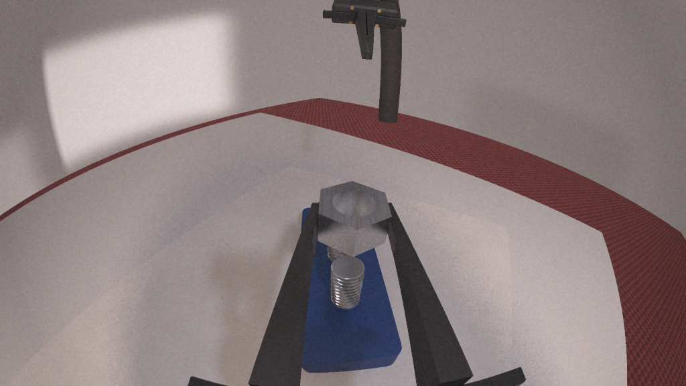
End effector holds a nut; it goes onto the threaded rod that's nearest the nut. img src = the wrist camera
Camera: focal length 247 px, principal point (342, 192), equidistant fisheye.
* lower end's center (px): (350, 229)
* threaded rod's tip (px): (347, 266)
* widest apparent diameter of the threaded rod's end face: 31 px
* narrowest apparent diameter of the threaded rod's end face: 23 px
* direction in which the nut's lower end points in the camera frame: [-0.08, 0.82, 0.57]
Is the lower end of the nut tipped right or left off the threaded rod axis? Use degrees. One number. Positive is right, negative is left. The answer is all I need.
-3
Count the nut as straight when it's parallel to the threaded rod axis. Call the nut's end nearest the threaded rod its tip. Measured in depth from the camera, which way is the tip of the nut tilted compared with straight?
Away from the camera
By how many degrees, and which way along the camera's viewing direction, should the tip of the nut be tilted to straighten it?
4° toward the camera
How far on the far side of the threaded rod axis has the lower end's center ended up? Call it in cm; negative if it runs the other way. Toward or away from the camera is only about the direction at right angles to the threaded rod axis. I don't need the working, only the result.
-0.14
